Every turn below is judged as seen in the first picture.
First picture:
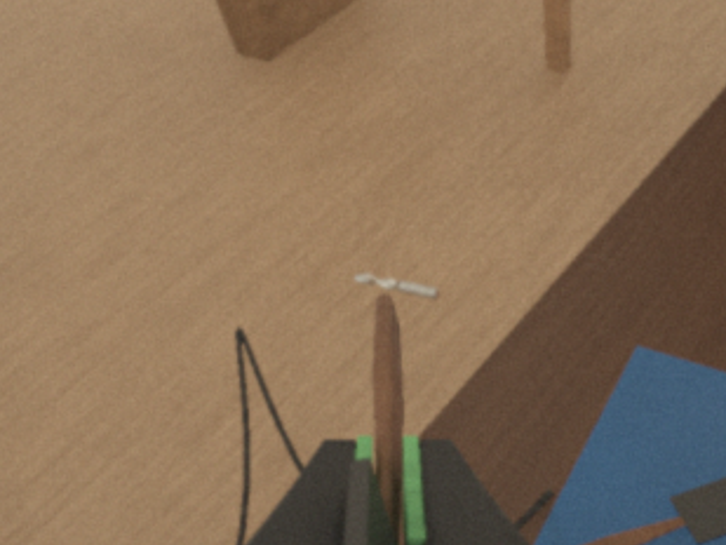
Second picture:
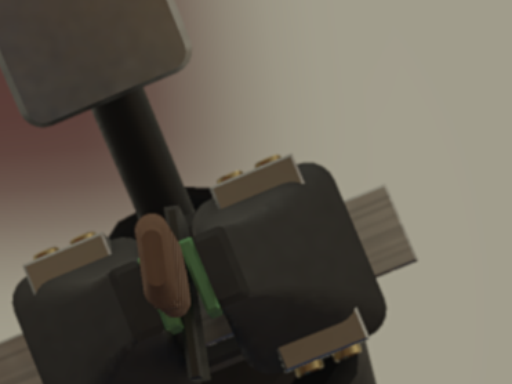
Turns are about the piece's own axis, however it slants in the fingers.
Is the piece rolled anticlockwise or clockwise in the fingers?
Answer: Anticlockwise
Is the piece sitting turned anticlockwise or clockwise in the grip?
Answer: Anticlockwise
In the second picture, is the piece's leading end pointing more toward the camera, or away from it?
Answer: Toward
